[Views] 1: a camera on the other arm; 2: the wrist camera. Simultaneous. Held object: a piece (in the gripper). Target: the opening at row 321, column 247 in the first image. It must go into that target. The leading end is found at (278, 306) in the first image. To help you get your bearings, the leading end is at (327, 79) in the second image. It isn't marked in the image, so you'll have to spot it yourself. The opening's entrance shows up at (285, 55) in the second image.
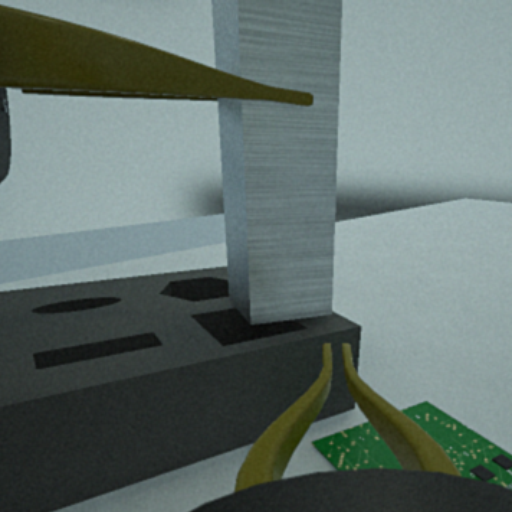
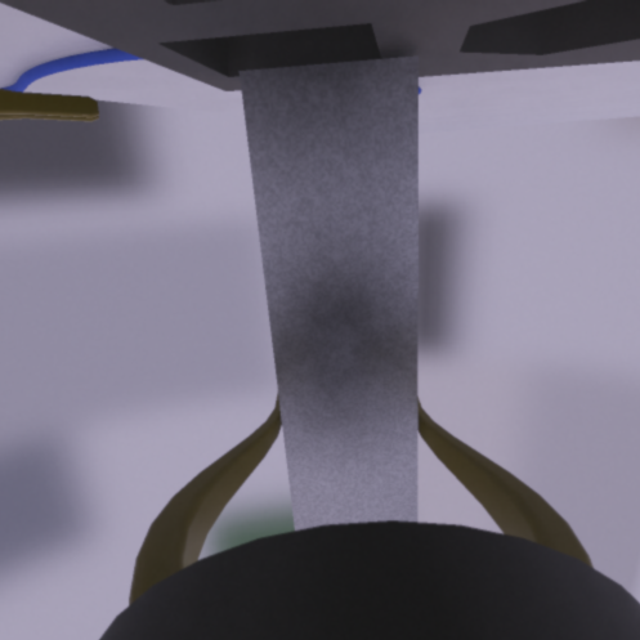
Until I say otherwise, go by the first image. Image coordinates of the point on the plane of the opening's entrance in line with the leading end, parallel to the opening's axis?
(278, 311)

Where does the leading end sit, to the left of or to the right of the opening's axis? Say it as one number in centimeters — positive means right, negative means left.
1.50

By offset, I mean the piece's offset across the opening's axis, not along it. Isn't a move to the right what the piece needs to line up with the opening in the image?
No

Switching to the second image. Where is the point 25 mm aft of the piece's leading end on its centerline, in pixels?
(333, 182)

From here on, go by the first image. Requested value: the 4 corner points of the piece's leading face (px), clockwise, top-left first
(229, 299), (300, 292), (332, 314), (250, 324)

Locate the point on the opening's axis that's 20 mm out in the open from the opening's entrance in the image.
(246, 280)

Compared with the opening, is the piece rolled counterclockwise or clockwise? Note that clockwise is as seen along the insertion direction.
clockwise

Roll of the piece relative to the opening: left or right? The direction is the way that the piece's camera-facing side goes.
left

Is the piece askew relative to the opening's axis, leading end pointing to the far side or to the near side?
near side

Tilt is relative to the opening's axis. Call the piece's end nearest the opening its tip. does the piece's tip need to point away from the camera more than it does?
yes

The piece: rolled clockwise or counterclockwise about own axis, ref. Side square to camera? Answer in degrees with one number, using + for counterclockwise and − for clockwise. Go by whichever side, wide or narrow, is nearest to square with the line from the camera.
19

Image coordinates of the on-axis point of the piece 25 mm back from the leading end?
(277, 256)

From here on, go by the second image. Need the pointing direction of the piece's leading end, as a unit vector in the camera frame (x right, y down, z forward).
[-0.07, -0.92, -0.40]

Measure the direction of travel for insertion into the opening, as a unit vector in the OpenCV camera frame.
[-0.04, -0.91, -0.40]

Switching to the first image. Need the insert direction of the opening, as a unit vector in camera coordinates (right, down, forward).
[-0.04, 0.91, 0.41]

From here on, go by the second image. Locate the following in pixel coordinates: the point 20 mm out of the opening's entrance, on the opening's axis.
(292, 153)

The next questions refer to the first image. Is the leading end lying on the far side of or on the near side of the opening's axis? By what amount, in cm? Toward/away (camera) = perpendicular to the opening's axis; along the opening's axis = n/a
far side, 1.46 cm

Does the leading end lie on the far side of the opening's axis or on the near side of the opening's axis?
far side

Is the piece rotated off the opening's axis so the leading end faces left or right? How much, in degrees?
right, 1 degree

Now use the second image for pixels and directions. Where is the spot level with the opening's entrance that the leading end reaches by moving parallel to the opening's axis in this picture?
(327, 69)
